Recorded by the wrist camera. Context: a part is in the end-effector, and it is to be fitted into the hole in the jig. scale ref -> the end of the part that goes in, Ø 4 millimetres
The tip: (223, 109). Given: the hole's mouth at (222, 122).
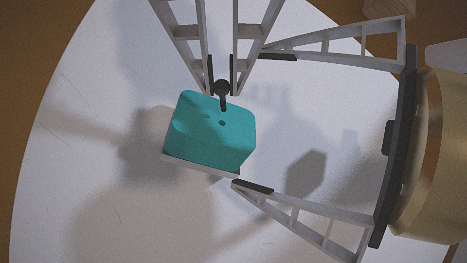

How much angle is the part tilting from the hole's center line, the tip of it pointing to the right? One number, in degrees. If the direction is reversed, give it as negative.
+13
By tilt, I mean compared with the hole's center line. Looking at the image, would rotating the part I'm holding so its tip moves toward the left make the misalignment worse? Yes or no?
No
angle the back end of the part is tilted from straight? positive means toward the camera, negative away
+29°
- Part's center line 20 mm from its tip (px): (222, 96)
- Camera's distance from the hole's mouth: 16.9 cm
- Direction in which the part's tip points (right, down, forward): [0.00, 0.31, 0.95]
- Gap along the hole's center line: 12 mm
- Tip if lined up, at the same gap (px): (228, 112)
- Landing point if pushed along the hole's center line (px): (217, 120)
